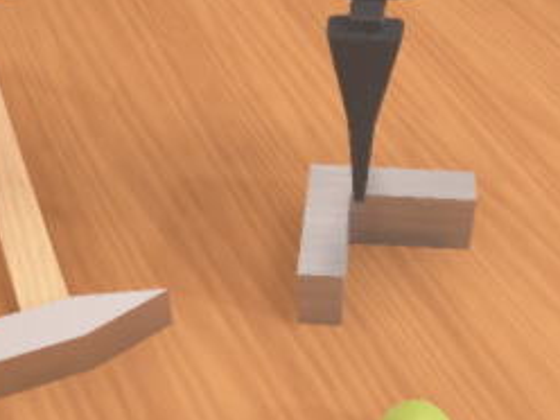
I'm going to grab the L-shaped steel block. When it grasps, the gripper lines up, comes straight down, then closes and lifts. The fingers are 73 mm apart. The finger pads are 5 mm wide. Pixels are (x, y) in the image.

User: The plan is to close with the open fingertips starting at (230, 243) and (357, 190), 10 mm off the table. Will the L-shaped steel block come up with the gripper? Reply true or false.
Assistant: false
